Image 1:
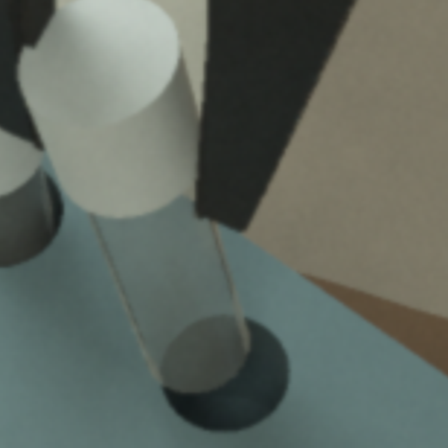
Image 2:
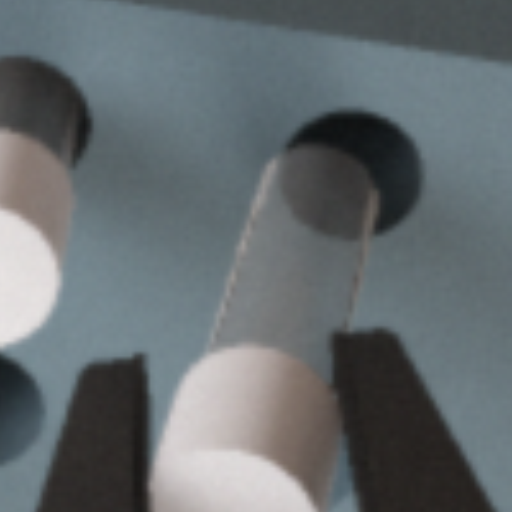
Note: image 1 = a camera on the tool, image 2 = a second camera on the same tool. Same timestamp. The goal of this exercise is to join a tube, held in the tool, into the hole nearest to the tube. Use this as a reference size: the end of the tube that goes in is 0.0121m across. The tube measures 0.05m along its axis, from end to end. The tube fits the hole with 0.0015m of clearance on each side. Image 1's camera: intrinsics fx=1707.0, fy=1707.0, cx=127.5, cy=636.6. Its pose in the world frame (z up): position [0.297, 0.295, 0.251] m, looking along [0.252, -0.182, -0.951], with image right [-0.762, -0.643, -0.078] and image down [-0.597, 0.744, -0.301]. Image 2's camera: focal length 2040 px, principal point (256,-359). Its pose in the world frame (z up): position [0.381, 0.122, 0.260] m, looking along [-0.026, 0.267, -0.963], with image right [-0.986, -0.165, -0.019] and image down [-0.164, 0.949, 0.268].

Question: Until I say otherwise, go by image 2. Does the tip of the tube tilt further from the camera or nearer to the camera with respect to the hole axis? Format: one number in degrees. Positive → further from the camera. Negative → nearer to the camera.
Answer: 0
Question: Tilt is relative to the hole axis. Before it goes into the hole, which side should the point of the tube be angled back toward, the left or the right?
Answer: It should be angled back toward the left.
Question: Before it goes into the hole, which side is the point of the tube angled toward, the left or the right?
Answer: It's angled toward the right.
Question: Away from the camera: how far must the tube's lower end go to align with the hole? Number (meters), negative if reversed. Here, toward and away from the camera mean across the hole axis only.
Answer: -0.0001
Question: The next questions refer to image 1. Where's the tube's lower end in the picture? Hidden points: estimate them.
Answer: (198,350)
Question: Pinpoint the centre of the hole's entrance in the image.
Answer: (224,373)
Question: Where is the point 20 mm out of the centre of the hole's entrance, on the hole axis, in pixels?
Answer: (220,287)
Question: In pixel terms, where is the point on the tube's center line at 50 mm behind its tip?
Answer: (98,59)
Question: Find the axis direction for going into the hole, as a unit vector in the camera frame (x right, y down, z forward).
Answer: [0.08, 0.30, 0.95]
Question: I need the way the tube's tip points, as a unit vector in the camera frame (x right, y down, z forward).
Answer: [0.21, 0.36, 0.91]
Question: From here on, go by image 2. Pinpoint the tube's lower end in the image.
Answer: (319,192)
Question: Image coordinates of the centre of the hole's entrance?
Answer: (350,175)
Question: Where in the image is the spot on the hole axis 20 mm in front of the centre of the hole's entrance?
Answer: (356,286)
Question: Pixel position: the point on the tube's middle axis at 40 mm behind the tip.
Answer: (251,445)
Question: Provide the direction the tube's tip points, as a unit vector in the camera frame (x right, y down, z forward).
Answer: [0.17, -0.27, 0.95]
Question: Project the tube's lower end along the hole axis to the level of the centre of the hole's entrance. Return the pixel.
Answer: (319,177)
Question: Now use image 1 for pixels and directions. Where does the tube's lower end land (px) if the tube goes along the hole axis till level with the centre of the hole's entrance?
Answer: (199,362)
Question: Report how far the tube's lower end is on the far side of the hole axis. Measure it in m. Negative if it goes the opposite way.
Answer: 0.0016
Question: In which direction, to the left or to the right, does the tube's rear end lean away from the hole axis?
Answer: left
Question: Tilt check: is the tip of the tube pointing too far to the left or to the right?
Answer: right
